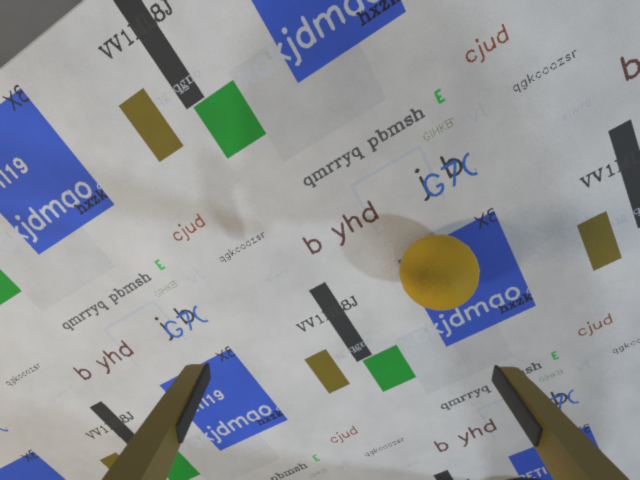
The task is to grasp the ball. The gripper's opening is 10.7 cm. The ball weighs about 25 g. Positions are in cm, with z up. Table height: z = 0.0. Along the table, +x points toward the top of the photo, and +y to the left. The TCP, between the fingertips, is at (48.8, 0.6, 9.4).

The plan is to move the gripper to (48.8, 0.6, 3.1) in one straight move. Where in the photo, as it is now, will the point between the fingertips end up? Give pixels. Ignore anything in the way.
(342, 293)

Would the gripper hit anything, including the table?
Yes
